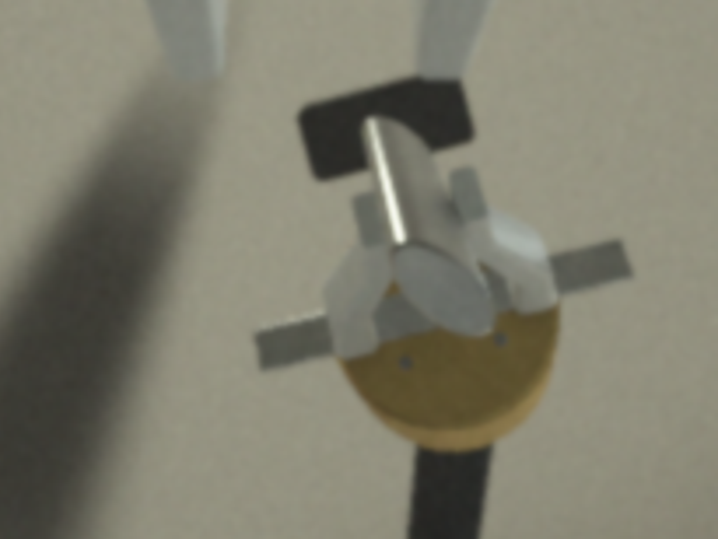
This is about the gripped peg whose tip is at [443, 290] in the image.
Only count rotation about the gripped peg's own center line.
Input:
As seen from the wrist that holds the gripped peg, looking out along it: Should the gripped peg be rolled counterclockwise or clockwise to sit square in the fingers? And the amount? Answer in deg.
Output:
Counterclockwise, 31°
